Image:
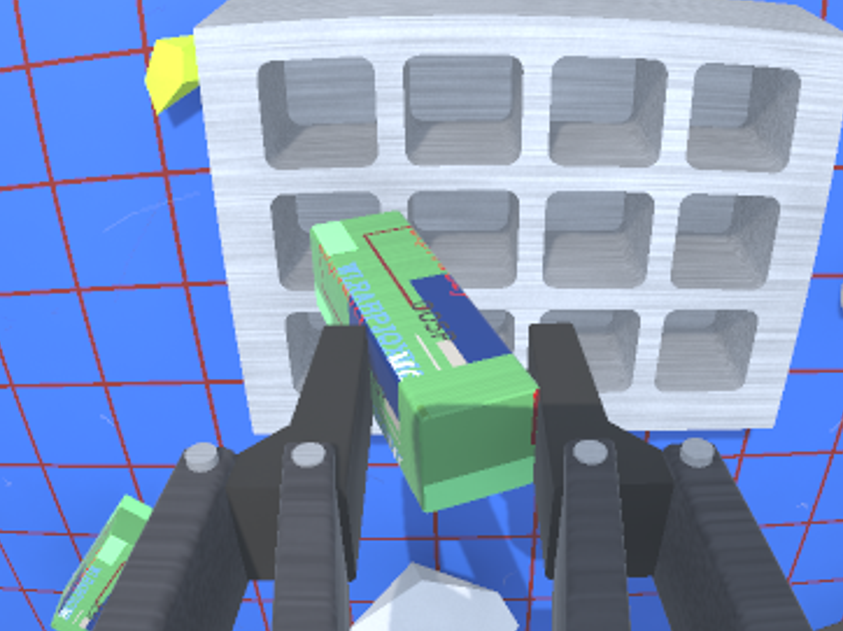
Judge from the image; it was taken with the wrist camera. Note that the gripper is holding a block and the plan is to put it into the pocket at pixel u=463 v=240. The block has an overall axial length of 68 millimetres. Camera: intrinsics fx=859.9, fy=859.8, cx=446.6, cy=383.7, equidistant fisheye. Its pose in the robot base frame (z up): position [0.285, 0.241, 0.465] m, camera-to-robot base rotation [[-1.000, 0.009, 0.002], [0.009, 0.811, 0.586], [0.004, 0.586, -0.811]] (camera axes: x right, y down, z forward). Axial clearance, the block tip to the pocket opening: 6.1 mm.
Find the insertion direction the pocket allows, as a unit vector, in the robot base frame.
[0.00, 0.00, -1.00]
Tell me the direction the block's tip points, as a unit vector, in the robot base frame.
[0.36, -0.03, -0.93]
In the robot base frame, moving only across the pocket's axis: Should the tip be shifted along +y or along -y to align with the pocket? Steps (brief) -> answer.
Move right ≈ 22.8 mm, along [-1.00, 0.09, 0.00]
Move to the far side ≈ -3.1 mm, along [0.09, 1.00, 0.00]
y: 22.8 × 0.09 + -3.1 × 1.0 = -1.0 mm
=> -y
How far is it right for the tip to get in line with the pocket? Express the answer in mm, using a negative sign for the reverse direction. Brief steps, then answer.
Tip at [358, 258], pocket at [463, 240]
Gap along the axis ≈ 6.1 mm
Pushed straight in, it lands at [360, 246]
Its miss has a component of 102.4 px left
Scale that way ≈ 4.5 px/mm
Offset = 102.4 / 4.5 = 22.8 mm
=> 22.8
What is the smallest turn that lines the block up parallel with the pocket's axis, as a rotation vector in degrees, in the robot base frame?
[2, 21, 0]
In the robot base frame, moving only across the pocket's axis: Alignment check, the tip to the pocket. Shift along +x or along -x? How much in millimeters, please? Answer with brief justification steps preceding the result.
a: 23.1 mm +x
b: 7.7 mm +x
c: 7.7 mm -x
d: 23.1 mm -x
Move right ≈ 22.8 mm, along [-1.00, 0.09, 0.00]
Move to the far side ≈ -3.1 mm, along [0.09, 1.00, 0.00]
x: 22.8 × -1.0 + -3.1 × 0.09 = -23.1 mm
=> d
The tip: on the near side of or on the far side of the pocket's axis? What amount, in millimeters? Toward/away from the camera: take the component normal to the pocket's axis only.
far side, 3.1 mm
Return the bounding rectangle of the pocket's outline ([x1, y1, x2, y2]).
[406, 190, 520, 289]
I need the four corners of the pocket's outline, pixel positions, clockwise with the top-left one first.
[406, 190], [520, 190], [516, 288], [410, 289]
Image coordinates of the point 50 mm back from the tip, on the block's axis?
[441, 389]
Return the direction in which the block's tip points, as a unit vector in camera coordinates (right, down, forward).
[-0.37, -0.56, 0.74]
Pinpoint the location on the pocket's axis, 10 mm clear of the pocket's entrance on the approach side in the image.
[464, 261]
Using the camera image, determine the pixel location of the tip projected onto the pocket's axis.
[463, 253]
